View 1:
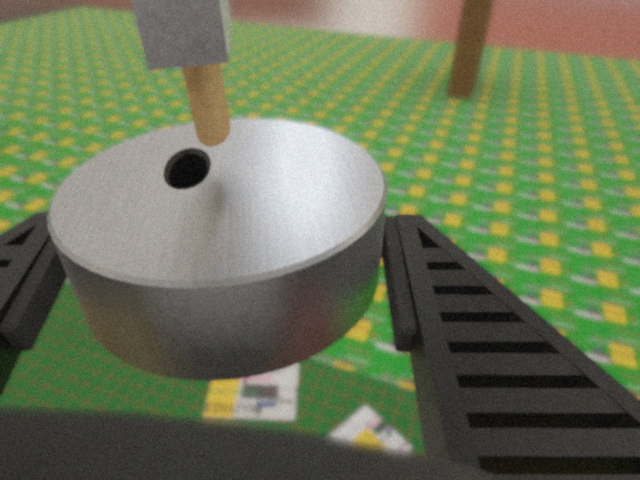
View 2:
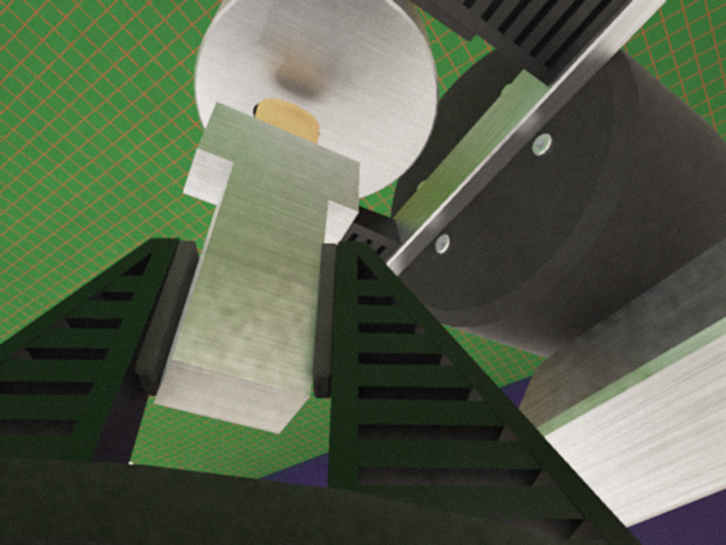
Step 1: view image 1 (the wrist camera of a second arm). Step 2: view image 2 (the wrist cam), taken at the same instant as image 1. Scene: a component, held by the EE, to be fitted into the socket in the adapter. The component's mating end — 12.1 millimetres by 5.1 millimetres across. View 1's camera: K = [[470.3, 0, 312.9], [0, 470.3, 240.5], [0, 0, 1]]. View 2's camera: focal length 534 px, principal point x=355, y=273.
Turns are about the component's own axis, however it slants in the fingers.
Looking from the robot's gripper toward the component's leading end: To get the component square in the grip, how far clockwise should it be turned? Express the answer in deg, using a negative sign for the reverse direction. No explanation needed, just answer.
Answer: -25

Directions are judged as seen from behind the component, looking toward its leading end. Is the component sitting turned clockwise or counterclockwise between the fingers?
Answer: Clockwise

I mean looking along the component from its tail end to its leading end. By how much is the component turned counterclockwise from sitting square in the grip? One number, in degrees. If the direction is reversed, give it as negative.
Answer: -25

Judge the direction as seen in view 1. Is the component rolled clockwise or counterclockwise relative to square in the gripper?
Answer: Clockwise
